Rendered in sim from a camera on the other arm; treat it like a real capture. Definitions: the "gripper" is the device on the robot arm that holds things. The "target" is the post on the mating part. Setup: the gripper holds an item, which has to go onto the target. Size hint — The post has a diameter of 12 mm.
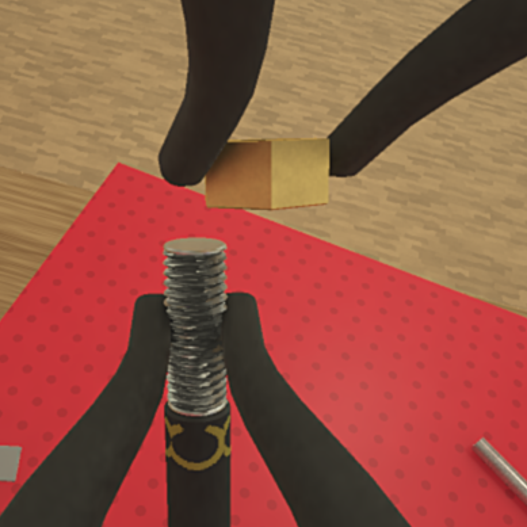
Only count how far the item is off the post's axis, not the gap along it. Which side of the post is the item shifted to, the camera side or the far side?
The camera side, 7.7 mm.
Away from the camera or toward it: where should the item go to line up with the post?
Away from it
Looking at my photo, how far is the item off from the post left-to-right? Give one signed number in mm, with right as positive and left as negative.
+12.0 mm
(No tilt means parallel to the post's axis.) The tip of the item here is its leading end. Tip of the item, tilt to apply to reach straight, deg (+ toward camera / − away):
-2°
